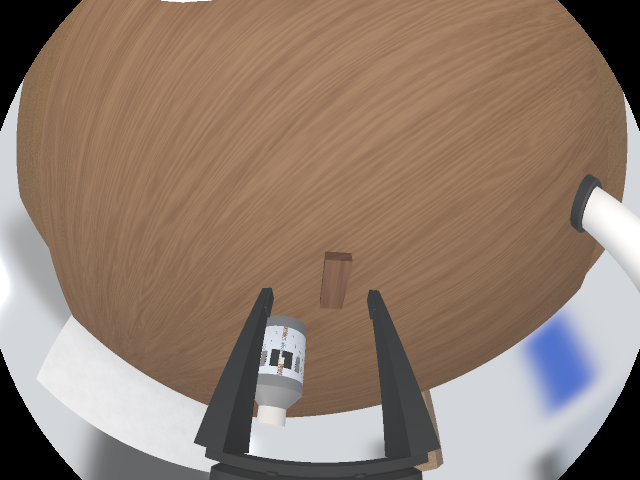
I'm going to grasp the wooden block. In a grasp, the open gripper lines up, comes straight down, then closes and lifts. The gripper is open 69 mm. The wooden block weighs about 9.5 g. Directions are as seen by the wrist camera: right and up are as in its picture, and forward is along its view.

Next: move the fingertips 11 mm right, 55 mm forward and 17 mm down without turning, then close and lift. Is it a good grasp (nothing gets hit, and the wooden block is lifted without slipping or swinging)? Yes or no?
Yes
